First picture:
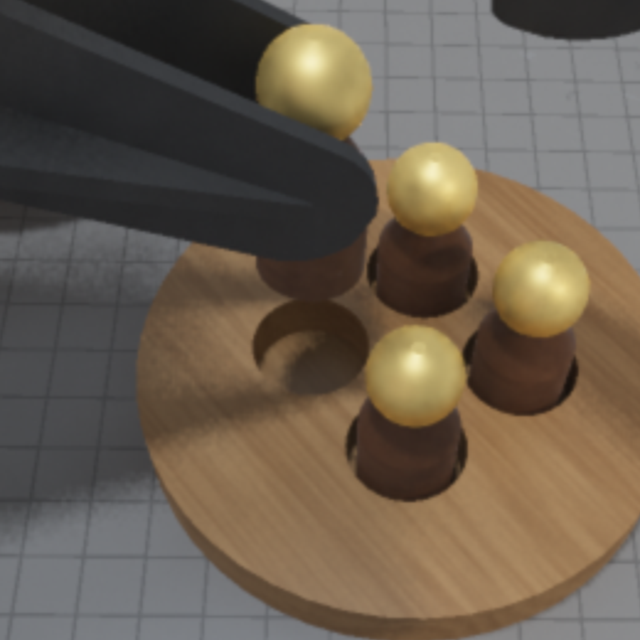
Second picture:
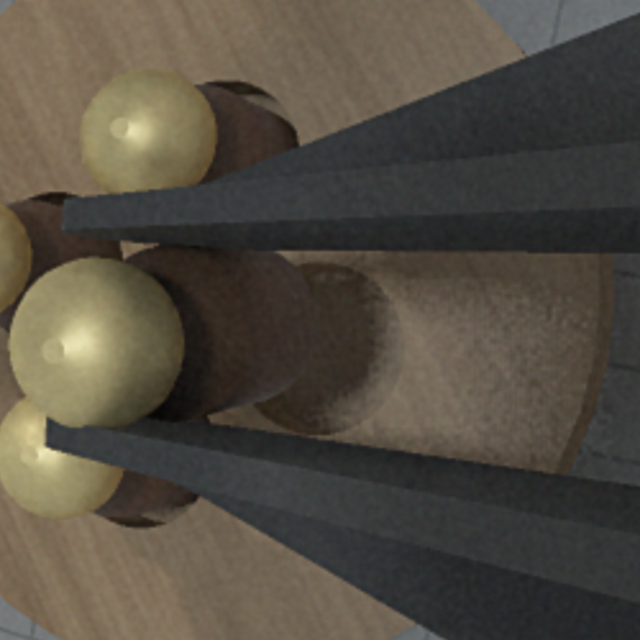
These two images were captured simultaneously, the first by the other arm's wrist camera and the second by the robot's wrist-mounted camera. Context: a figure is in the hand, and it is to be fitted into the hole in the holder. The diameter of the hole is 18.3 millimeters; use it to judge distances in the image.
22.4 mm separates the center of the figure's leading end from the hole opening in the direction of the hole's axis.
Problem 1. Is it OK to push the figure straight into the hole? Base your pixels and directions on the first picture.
No. Swing the figure's back end 2.3 deg left and 6.0 deg towards the camera, pivoting on its leading end. Shift the figure 2 mm away from the camera. Then slide it straight in.
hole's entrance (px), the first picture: x=310, y=345
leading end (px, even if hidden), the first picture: x=310, y=263
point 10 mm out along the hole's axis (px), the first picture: x=309, y=307
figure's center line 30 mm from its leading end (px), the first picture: x=314, y=74
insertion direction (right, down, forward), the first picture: [-0.03, 0.47, 0.88]
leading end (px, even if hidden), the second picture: x=241, y=323
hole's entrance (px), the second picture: x=315, y=348
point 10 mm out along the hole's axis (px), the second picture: x=285, y=346
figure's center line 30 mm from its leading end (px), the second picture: x=85, y=346
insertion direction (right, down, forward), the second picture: [0.52, 0.01, 0.85]
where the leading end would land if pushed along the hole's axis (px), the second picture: x=315, y=331
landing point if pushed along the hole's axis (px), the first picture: x=313, y=355
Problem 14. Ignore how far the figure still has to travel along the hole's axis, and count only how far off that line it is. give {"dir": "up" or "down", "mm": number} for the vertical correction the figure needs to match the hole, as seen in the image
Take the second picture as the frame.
{"dir": "down", "mm": 2}
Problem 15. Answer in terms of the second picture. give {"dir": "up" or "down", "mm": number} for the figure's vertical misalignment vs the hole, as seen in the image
{"dir": "up", "mm": 2}
